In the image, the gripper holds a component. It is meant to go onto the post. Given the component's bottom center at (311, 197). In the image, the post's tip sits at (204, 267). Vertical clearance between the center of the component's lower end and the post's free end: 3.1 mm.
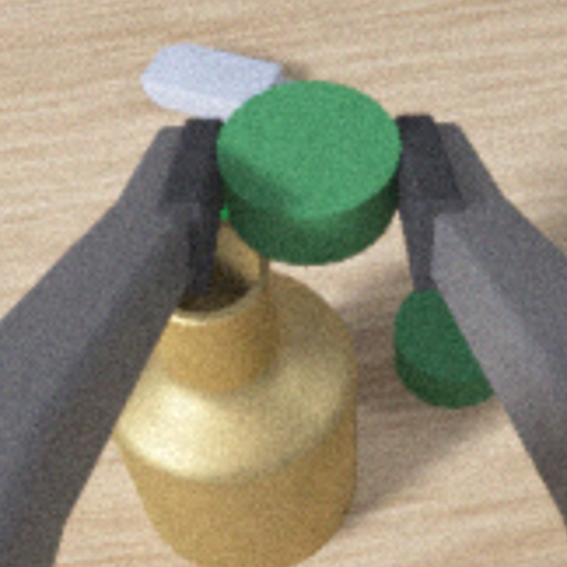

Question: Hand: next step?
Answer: Shift the component 16.8 mm to the left and 8.1 mm nearer to the camera. Then guide it straight on.
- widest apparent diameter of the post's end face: 133 px
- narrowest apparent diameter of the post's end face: 106 px
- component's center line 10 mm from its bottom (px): (308, 151)
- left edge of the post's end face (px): (138, 275)
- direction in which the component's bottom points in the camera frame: [0.04, 0.66, 0.75]
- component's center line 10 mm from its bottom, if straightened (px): (308, 150)
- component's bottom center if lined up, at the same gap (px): (201, 254)
